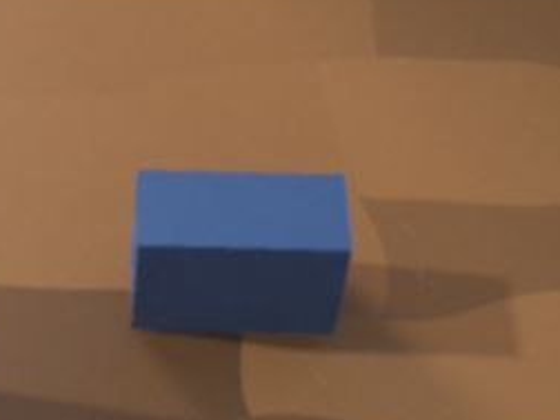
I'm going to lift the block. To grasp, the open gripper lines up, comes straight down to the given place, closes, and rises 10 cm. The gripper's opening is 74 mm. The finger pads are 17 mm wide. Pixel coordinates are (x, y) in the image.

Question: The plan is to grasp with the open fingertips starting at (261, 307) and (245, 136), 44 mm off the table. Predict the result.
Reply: It's held firmly, and lifts cleanly.
